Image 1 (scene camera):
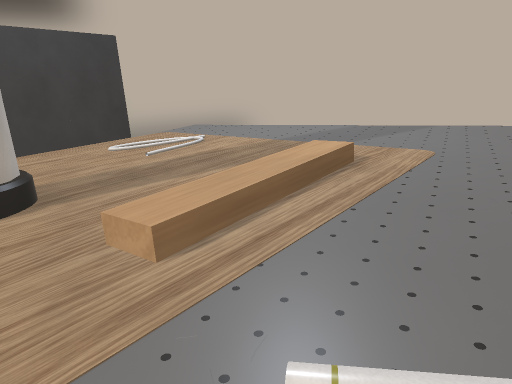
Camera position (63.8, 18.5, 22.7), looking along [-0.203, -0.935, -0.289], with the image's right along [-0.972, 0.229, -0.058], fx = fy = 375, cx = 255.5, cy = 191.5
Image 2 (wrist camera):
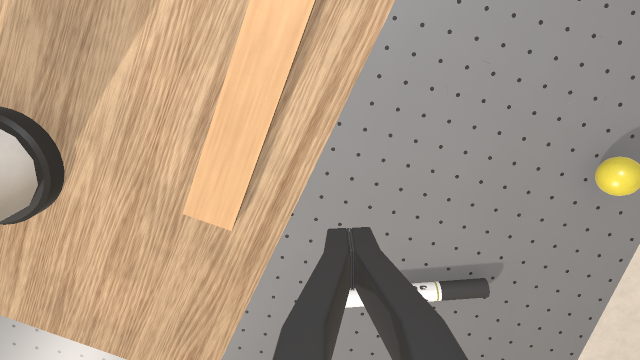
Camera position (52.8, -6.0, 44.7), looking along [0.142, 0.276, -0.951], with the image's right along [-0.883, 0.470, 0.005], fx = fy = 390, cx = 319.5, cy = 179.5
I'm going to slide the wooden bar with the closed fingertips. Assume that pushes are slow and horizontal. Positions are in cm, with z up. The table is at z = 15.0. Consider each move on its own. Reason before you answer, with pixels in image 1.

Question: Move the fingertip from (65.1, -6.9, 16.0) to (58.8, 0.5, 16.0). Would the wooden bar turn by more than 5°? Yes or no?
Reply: Center of mass: (263, 179)
Path: (157, 187) to (277, 210)
Looking along the push, its line passes 5.1 cm right of the center of mass.
Pushing on the right turns it counterclockwise.
Answer: Yes

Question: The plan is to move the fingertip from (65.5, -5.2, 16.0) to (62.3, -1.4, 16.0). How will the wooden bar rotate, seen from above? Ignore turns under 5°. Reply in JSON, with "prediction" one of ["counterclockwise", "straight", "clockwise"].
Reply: Center of mass: (263, 179)
Path: (149, 195) to (207, 206)
Looking along the push, its line passes 6.5 cm right of the center of mass.
Pushing on the right turns it counterclockwise.
Answer: {"prediction": "counterclockwise"}

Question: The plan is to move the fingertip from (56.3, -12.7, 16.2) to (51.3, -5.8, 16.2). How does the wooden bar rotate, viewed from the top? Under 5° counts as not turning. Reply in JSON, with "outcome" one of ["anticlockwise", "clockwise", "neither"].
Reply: Center of mass: (263, 179)
Path: (261, 156) to (351, 166)
Looking along the push, its line passes 5.0 cm left of the center of mass.
Pushing on the left turns it clockwise.
Answer: {"outcome": "clockwise"}
